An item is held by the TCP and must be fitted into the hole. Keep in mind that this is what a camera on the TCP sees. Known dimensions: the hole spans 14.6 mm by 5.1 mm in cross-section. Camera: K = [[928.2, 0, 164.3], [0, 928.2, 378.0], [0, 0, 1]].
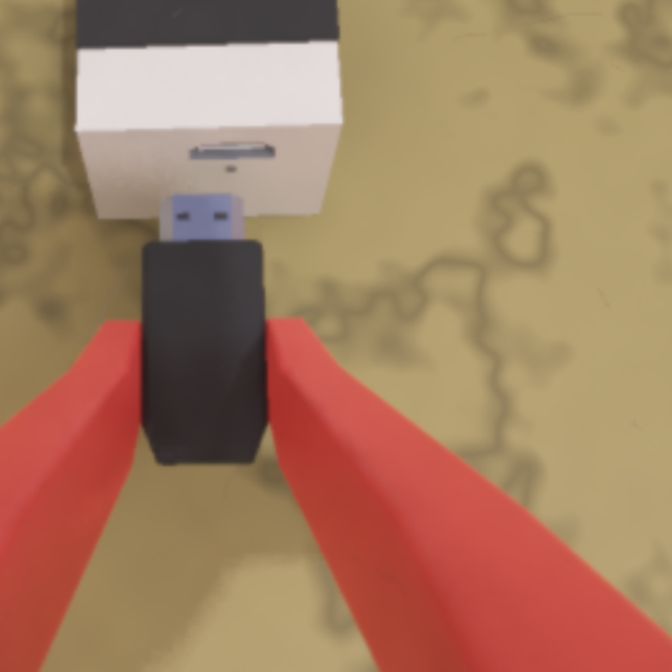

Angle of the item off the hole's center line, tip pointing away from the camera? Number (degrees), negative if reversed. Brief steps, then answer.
If it were straight, the item would be seen about 62° from end-on
It's seen about 62° from end-on
Its rear end leans 62 - 62 = 0°
Answer: 0
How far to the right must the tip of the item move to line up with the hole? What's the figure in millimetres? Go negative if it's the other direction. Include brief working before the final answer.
Tip at (201, 199), hole at (232, 151)
Gap along the axis ≈ 7.7 mm
Pushed straight in, it lands at (200, 158)
Its miss has a component of 31.4 px to the left
Scale that way ≈ 5.91 px/mm
Offset = 31.4 / 5.91 = 5.3 mm
Answer: 5.3
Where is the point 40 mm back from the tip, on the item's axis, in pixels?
(204, 430)
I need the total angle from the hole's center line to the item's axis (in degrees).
0°
